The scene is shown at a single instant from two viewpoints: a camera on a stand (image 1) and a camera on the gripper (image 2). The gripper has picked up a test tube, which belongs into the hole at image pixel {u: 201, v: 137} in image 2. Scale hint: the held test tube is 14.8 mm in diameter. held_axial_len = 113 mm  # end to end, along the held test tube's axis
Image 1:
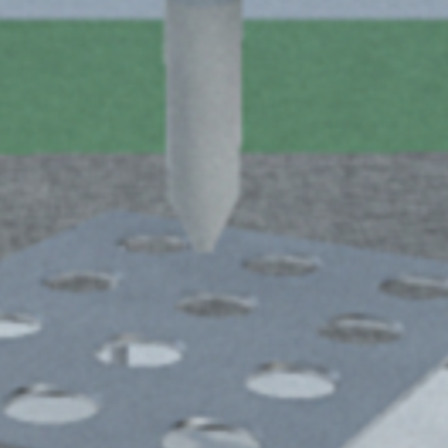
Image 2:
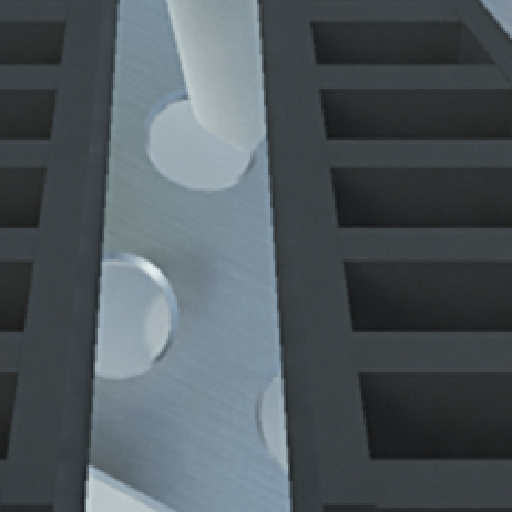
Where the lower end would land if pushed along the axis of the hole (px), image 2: (225, 207)
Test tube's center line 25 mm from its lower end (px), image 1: (203, 141)
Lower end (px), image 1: (203, 248)
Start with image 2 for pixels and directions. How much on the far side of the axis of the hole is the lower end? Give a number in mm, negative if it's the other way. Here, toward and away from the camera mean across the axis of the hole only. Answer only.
-11.6
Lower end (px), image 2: (246, 141)
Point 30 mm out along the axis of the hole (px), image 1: (139, 212)
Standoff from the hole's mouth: 21.7 mm
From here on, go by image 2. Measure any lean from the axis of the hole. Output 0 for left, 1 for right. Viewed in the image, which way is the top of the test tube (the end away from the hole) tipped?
0
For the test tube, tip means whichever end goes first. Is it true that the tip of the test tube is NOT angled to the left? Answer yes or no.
yes
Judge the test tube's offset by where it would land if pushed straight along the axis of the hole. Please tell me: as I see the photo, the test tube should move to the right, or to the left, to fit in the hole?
To the left
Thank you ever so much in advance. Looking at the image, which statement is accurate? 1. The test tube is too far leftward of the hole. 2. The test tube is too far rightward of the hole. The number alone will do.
2
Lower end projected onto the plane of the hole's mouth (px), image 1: (201, 345)
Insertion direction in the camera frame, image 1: [-0.01, 0.88, 0.47]
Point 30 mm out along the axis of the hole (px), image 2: (228, 41)
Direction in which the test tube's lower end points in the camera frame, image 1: [0.01, 0.73, 0.68]
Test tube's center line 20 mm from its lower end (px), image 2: (233, 72)
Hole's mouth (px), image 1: (139, 349)
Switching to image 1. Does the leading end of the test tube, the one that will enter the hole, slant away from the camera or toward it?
away
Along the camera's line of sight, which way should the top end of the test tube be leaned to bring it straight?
Away from the camera
